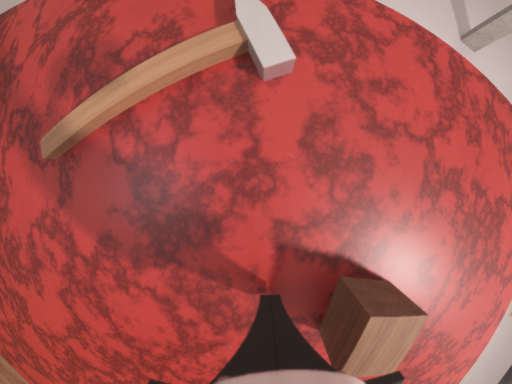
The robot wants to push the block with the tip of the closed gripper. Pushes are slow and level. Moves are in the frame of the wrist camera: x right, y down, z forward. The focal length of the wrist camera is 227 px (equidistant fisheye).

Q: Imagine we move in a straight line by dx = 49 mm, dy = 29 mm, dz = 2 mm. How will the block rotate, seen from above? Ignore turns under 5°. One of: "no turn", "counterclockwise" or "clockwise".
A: counterclockwise

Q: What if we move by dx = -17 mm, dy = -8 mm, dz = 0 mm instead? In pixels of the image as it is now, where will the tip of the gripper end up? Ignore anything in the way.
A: (243, 289)

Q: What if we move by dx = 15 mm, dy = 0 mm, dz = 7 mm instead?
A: (290, 295)
